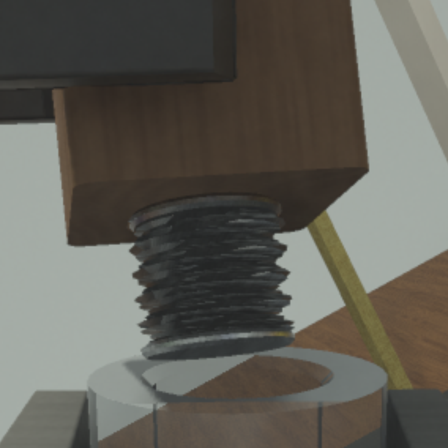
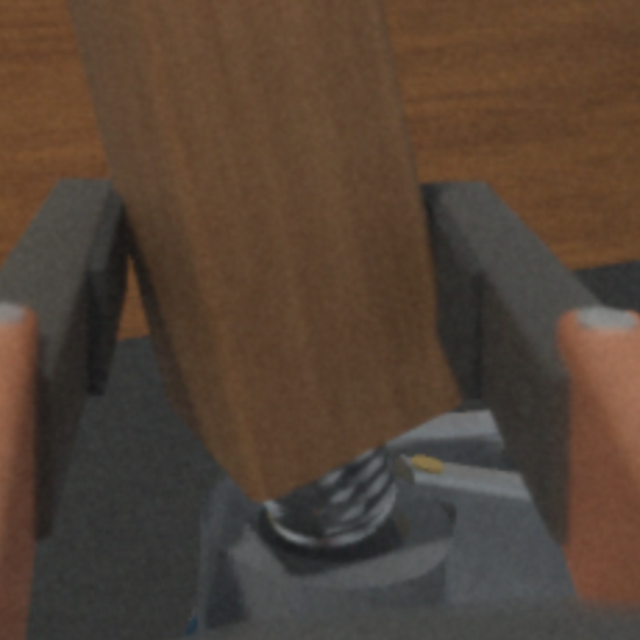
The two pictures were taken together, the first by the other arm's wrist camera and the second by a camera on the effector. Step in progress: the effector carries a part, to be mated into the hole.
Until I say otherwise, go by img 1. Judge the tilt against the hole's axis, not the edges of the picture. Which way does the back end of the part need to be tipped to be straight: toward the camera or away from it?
The back end needs to be tipped toward the camera.
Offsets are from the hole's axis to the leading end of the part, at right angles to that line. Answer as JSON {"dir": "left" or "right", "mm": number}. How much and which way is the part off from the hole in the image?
{"dir": "left", "mm": 1.8}
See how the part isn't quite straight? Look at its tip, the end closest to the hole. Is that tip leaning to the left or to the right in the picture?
Right
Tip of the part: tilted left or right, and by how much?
Right by 5°
